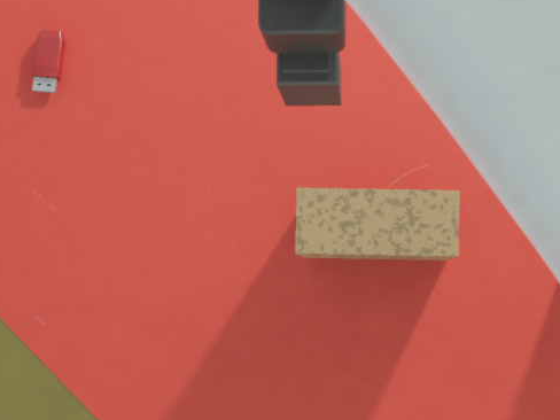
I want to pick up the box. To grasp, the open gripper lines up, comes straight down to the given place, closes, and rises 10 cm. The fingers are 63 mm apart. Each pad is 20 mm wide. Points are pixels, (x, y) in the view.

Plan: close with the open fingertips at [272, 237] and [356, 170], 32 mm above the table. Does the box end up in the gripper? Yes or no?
No
